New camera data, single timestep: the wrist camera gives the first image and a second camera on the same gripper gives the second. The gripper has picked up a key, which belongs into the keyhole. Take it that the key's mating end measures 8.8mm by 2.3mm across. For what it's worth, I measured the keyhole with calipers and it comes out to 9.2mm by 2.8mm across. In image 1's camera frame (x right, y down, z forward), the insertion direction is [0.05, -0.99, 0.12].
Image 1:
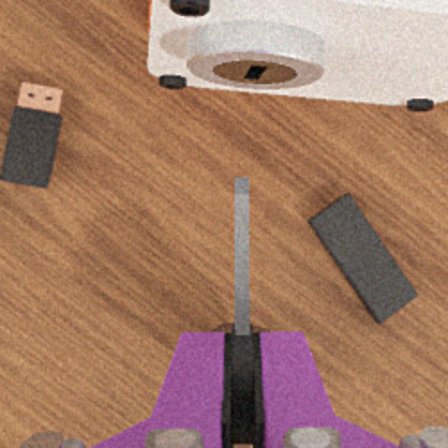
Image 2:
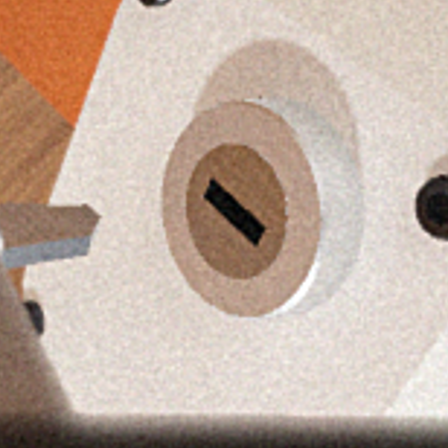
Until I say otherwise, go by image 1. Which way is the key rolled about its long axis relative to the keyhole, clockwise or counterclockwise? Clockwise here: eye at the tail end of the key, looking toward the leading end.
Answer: Counterclockwise
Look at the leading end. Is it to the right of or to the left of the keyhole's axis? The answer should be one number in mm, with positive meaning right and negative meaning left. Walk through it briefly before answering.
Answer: Leading end at (241, 178), keyhole at (255, 72)
Gap along the axis ≈ 18.6 mm
Pushed straight in, it lands at (247, 71)
Its miss has a component of 7.6 px left
Scale that way ≈ 5.77 px/mm
Offset = 7.6 / 5.77 = 1.3 mm
Answer: -1.3
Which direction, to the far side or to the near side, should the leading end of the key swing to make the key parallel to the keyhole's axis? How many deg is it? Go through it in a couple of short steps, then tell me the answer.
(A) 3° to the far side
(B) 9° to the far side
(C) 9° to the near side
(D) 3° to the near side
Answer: Leading end at (241, 178)
30 mm back along its center line: (242, 357)
If it were straight, that would be at (231, 358)
The difference has a component of 1.2 px to the far side
At about 0.83 px/mm, that's 1.2 / 0.83 = 1.4 mm
Its tail end leans asin(1.4 / 30) = 3° that way, so its leading end points to the near side
Answer: A
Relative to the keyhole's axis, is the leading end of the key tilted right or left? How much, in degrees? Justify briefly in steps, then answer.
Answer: Leading end at (241, 178)
30 mm back along its center line: (242, 357)
If it were straight, that would be at (231, 358)
The difference has a component of 10.8 px right
At about 6.03 px/mm, that's 10.8 / 6.03 = 1.8 mm
Its tail end leans asin(1.8 / 30) = 3° that way, so its leading end points left
Answer: Left, 3°
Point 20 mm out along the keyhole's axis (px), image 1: (248, 186)
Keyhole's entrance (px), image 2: (233, 211)
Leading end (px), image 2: (92, 220)
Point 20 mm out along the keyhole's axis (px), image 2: (76, 232)
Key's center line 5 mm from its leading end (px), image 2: (48, 226)
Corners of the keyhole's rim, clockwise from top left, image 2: (212, 176), (267, 227), (256, 247), (203, 197)
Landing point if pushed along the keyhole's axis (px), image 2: (238, 201)
